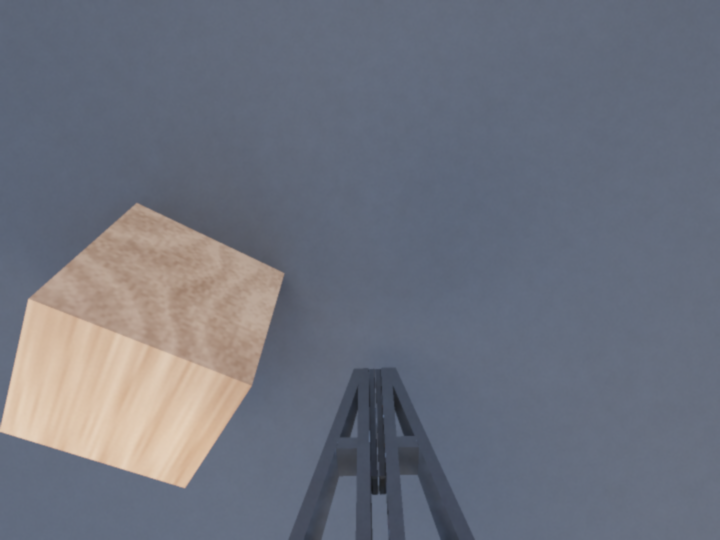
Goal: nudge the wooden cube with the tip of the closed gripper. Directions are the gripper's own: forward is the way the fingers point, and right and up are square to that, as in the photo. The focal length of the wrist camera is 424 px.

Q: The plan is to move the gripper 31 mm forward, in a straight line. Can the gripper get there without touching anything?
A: No.

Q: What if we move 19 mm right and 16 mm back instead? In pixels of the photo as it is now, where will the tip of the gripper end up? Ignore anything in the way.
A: (442, 415)

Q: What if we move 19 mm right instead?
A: (436, 375)
